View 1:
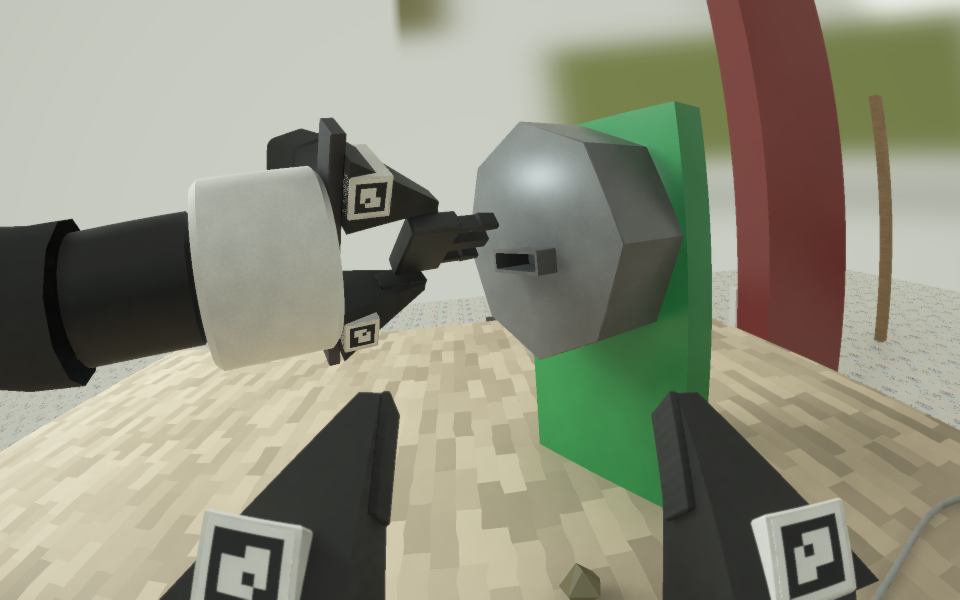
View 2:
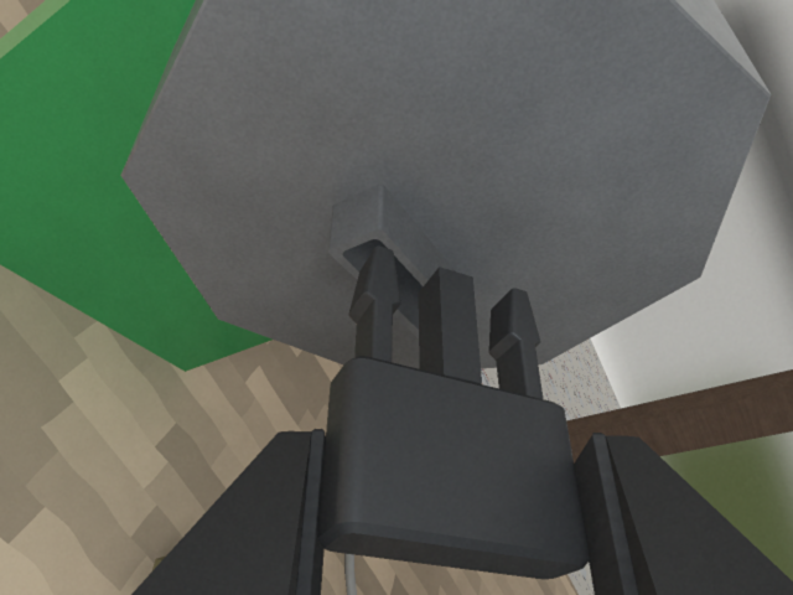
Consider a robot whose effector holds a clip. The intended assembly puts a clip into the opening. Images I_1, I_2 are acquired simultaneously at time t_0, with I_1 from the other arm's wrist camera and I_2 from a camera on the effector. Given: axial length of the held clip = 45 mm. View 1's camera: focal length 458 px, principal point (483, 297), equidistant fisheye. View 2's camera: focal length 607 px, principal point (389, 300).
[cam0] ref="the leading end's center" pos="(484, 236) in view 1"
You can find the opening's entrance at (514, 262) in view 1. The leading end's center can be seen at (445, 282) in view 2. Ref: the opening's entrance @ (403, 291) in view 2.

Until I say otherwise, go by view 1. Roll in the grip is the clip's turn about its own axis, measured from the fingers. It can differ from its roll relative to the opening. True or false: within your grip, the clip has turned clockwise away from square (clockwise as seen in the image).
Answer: True
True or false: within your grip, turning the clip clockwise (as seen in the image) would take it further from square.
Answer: True
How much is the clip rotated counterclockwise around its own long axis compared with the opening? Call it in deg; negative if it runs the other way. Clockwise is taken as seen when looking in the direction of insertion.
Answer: 34
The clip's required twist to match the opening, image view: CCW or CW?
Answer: CW
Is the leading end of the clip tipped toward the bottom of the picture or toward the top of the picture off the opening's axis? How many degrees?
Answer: 0°
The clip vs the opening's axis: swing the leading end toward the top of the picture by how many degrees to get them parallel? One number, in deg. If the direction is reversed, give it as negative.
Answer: 0
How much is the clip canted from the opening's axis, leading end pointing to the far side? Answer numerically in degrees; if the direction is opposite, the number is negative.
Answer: 0
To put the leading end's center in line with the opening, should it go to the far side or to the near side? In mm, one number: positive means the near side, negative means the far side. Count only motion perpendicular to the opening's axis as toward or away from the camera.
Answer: 8
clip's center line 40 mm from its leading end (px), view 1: (410, 245)
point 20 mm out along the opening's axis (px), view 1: (479, 267)
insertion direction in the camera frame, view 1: [0.85, -0.17, 0.51]
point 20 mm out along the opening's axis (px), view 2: (403, 378)
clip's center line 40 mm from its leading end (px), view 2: (456, 517)
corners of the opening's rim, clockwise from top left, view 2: (339, 253), (377, 237), (459, 325), (425, 336)
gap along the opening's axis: 10 mm
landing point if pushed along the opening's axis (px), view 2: (442, 240)
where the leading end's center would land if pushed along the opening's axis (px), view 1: (500, 234)
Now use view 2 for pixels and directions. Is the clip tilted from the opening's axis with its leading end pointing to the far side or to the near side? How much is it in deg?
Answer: 0°
